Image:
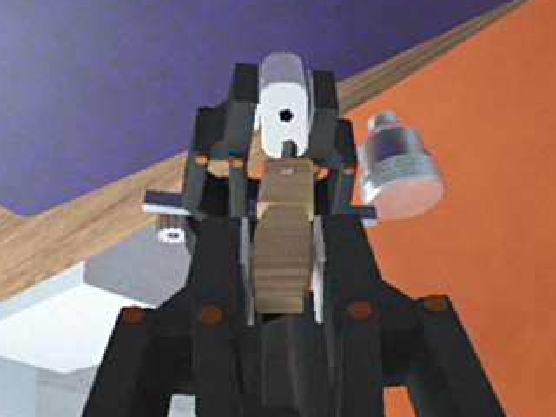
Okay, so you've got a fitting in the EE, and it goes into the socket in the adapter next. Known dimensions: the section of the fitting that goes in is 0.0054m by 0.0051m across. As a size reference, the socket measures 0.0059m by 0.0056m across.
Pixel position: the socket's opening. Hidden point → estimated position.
[286, 115]

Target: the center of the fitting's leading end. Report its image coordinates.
[289, 145]

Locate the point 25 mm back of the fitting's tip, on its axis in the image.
[287, 180]

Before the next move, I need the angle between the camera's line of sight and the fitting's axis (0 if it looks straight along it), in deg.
26

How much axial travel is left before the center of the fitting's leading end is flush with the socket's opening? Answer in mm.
17.2 mm

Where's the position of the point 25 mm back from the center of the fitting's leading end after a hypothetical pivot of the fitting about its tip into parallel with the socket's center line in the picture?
[292, 180]

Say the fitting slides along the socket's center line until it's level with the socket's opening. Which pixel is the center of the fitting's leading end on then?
[288, 125]

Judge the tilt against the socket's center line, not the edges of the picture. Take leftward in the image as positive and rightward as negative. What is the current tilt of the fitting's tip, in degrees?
-3°

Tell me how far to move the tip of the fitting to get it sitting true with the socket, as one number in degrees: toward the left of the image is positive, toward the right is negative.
3°

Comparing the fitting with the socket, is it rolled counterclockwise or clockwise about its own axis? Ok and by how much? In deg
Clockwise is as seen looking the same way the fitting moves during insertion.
Unclear from this view: probably between 23 deg clockwise and 8 deg counterclockwise. I'd look again from closer, or from another side.

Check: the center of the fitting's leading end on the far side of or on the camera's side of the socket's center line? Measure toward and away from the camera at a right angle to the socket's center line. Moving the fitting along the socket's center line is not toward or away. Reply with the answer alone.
far side

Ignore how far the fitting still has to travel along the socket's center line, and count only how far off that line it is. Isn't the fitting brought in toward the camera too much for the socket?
No
